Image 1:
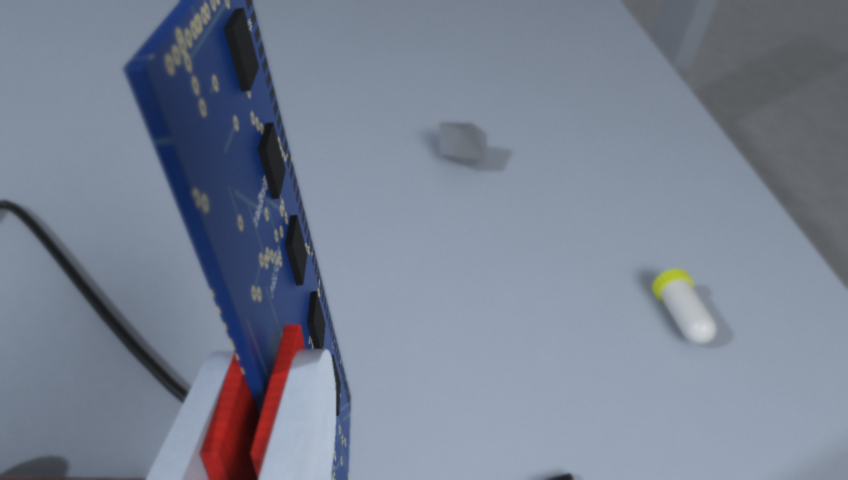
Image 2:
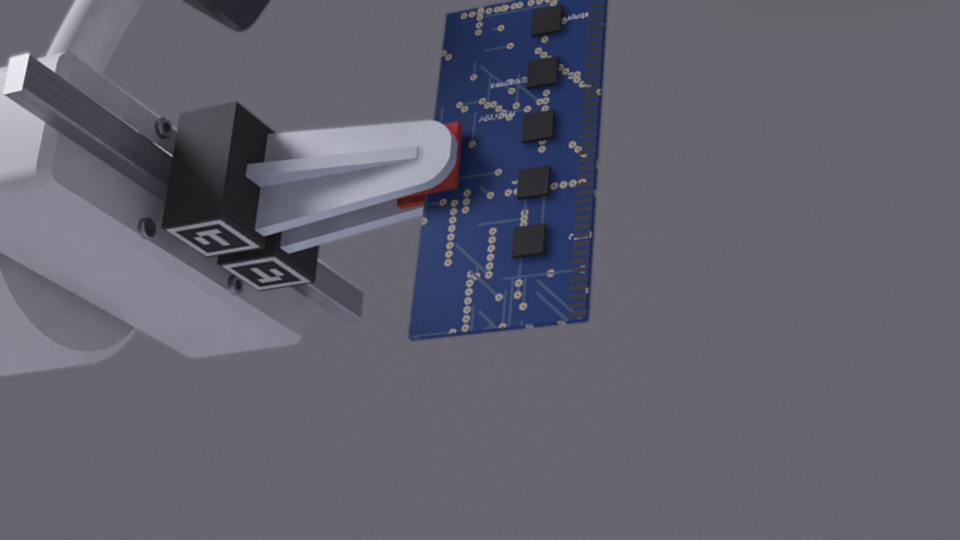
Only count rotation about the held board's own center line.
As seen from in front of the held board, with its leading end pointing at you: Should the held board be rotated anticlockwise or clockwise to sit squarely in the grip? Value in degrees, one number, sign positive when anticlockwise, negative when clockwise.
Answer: +4.4

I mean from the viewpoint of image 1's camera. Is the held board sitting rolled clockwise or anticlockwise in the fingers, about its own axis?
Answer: Anticlockwise

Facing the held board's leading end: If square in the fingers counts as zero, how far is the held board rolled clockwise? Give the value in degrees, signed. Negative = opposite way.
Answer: +4.4

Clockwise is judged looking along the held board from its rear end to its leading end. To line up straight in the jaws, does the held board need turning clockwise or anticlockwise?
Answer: Clockwise
